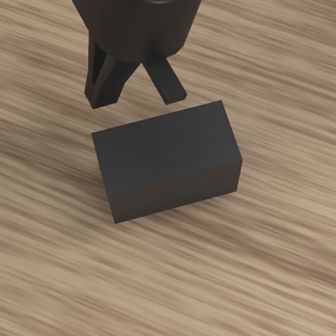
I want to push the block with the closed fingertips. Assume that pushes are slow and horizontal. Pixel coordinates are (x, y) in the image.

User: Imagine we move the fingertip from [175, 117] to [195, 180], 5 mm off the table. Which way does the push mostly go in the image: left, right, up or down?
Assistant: down

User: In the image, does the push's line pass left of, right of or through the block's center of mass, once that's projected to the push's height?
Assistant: Right of it

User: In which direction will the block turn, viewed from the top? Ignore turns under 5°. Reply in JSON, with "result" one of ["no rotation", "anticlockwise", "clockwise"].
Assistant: {"result": "clockwise"}
